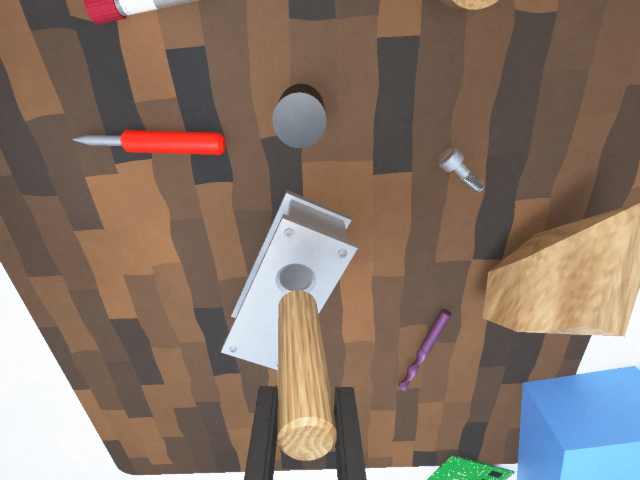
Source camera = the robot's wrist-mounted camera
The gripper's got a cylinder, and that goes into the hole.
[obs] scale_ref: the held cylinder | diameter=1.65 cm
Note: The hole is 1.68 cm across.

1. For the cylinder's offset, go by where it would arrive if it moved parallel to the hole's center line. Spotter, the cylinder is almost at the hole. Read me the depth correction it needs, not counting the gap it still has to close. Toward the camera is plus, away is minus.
-5.9 mm
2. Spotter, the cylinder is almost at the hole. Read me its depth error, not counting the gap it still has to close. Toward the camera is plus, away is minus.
+5.9 mm
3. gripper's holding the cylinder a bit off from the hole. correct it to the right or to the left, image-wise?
to the left
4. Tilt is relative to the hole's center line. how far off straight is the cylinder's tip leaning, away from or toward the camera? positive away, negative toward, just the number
+5°
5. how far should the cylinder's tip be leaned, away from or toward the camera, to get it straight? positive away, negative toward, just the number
-5°
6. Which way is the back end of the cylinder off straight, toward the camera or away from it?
Toward the camera, by 5°.
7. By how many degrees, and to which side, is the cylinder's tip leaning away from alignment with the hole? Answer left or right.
4 degrees, left
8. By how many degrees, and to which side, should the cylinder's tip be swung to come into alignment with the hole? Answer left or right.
4 degrees, right
